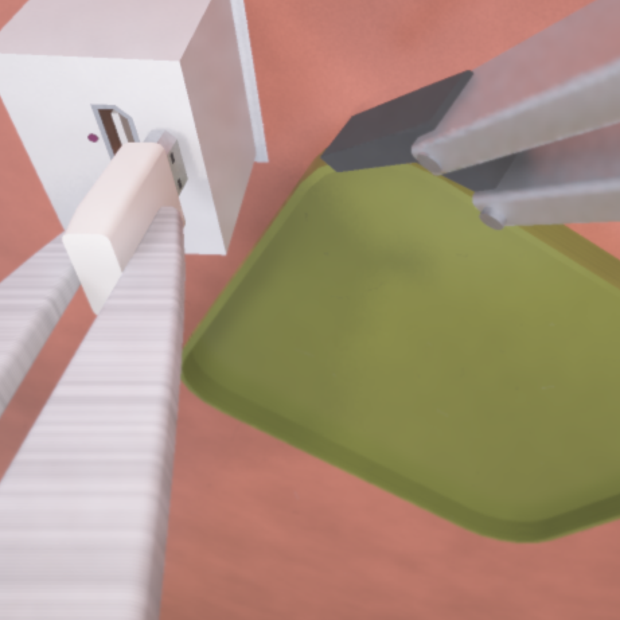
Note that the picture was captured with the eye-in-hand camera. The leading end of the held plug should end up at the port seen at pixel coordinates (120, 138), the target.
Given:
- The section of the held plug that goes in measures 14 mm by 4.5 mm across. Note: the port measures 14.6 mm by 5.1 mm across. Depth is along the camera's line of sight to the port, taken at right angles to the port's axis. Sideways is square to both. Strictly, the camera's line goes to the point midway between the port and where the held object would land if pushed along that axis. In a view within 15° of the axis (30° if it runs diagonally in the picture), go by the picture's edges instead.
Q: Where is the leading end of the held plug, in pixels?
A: [171, 158]
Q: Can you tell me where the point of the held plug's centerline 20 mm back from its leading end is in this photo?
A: [133, 222]
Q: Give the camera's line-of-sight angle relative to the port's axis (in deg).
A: 46
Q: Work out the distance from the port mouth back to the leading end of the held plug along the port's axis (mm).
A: 3
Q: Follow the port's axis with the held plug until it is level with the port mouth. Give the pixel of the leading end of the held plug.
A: [175, 150]
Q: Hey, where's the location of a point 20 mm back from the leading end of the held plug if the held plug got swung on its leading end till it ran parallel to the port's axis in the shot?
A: [139, 232]
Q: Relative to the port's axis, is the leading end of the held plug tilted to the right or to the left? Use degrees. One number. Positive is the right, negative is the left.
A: 5
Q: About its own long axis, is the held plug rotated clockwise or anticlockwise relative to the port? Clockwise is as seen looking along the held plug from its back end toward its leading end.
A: Anticlockwise
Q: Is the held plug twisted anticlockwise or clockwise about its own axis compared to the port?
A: Anticlockwise
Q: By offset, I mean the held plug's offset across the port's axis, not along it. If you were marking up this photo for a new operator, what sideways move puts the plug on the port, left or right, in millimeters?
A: Left, 10 mm
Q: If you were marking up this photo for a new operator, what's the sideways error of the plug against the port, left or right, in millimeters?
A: Right, 10 mm
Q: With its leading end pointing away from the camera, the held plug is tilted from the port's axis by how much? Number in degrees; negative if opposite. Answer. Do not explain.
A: 6
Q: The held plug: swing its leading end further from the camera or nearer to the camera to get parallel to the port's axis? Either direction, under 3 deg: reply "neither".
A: Nearer
